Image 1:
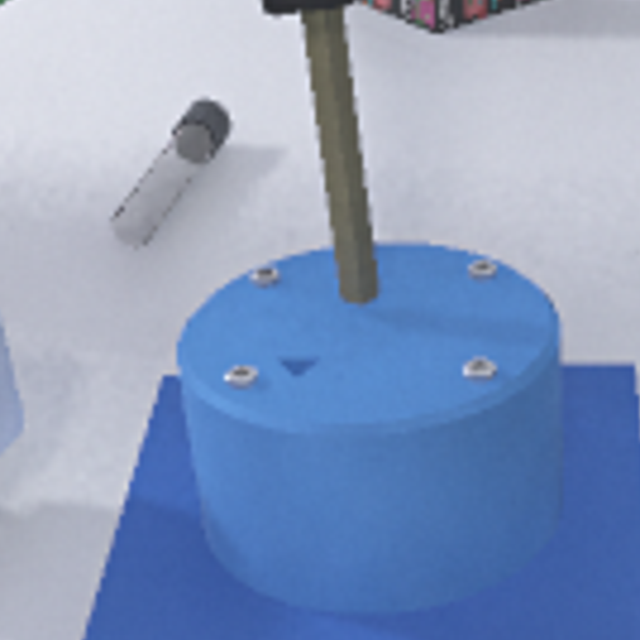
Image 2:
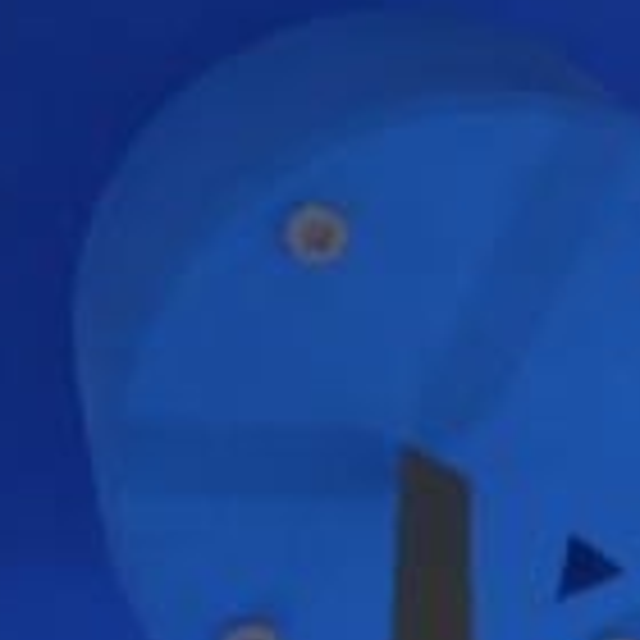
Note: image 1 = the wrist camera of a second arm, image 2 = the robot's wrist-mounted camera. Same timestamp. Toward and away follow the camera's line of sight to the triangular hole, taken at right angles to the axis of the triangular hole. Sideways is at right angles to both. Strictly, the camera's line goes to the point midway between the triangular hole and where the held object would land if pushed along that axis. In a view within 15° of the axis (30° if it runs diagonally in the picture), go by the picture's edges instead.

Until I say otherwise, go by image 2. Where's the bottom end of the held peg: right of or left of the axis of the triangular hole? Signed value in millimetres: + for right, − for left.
-9.1
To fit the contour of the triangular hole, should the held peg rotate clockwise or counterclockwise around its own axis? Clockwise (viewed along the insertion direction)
Clockwise
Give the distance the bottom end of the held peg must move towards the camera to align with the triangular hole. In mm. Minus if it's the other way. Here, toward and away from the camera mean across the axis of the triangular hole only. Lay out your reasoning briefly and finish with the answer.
Image 2: tip at (423, 475), triangular hole at (585, 569)
Image 1: tip at (361, 301), triangular hole at (298, 365)
Let g be the gap along the axis, d the offset away from image 2's camera, and s the offset to the right in image 2
s ≈ -9.1 mm
In image 2 it looks -16.6 mm out along the axis: 0.56 g + 0.83 d + 0.03 s = -16.6
In image 1 it looks 11.1 mm out along the axis: 0.87 g - 0.24 d - 0.43 s = 11.1
Solving: g = 2.4 mm, d = -21.3 mm
=> -21.3
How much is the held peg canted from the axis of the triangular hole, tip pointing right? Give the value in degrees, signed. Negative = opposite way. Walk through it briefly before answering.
Tip at (423, 475)
20 mm back along its center line: (420, 578)
If it were straight, that would be at (475, 569)
The difference has a component of 51.1 px left
At about 11.13 px/mm, that's 51.1 / 11.13 = 4.6 mm
Its rear end leans asin(4.6 / 20) = 13° that way, so its tip points right
=> 13
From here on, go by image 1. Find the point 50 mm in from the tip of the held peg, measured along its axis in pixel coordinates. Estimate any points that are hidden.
(325, 35)
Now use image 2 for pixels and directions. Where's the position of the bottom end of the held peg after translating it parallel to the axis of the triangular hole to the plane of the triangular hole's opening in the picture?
(418, 465)
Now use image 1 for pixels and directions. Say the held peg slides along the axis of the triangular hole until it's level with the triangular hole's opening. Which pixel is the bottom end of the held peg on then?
(362, 311)
